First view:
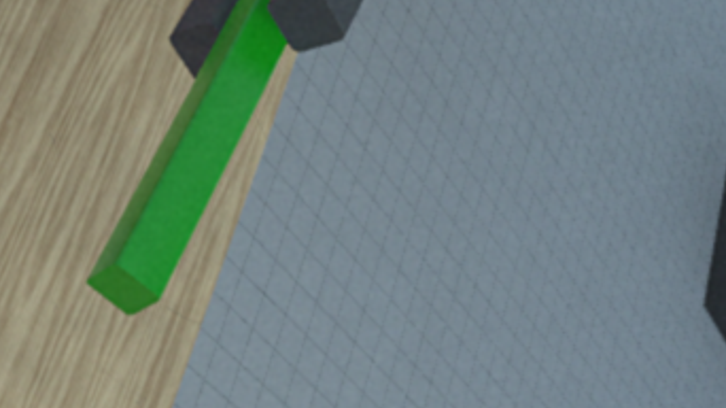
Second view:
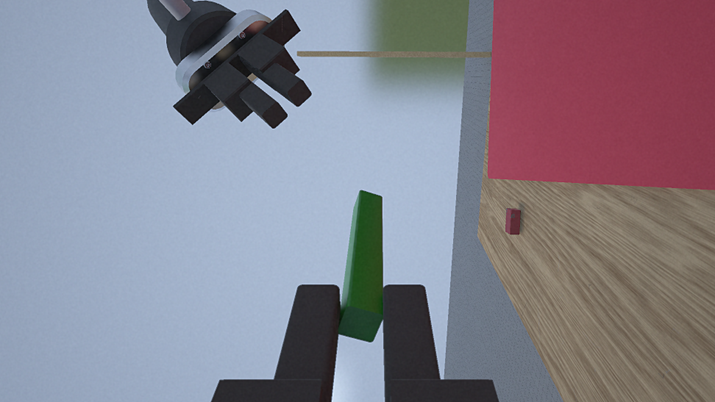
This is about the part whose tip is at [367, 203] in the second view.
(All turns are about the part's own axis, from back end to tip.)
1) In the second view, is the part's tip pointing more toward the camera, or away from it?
away

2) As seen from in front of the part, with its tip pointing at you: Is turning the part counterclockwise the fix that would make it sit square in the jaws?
no

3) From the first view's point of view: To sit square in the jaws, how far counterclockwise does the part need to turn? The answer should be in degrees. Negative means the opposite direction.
-18

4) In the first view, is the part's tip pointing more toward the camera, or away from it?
toward
